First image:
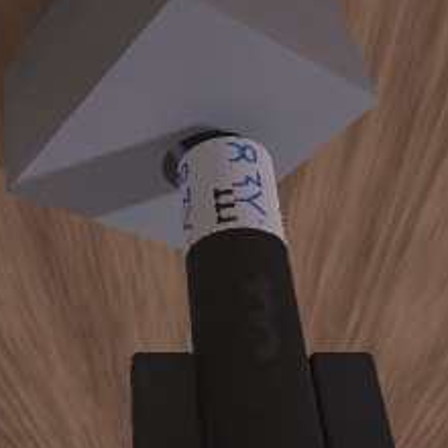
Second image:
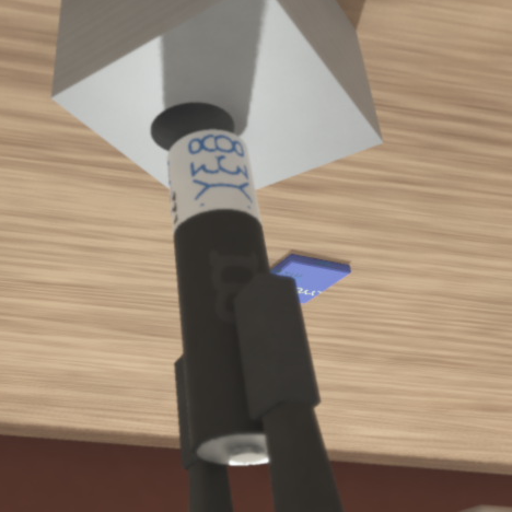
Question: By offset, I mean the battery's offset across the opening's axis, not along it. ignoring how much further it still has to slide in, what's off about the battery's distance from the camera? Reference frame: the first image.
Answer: it's too close
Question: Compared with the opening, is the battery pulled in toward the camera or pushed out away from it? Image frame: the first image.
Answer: Pulled in
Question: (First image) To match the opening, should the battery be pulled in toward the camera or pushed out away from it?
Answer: Pushed out
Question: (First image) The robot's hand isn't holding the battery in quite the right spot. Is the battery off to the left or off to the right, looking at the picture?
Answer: It's off to the right.
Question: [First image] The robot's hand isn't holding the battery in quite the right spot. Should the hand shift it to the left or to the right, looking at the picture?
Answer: It should shift it to the left.
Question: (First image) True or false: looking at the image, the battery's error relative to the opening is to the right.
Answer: True
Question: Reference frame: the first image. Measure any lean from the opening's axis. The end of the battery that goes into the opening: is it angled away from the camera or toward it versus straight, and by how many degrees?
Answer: Away from the camera, 2°
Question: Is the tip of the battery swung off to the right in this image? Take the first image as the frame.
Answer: Yes.
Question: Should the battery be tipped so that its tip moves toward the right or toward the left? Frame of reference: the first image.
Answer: Its tip should move toward the left.
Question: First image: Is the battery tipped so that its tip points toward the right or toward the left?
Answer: Its tip points toward the right.
